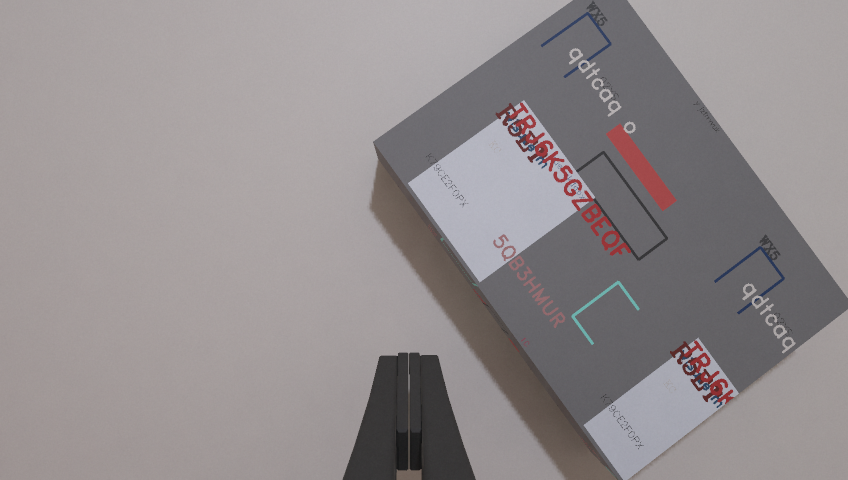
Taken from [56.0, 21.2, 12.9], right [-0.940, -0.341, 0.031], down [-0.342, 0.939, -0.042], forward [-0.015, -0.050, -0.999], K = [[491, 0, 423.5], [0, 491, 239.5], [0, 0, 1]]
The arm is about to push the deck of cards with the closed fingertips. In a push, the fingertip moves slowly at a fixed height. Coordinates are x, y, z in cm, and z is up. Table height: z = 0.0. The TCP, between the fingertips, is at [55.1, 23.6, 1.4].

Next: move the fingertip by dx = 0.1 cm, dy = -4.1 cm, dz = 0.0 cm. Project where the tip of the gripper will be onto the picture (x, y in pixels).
[463, 203]

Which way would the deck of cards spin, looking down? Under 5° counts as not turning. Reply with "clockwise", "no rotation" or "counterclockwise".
clockwise

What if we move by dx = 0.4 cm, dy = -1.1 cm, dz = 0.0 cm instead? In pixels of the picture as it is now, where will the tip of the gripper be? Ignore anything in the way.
[409, 320]
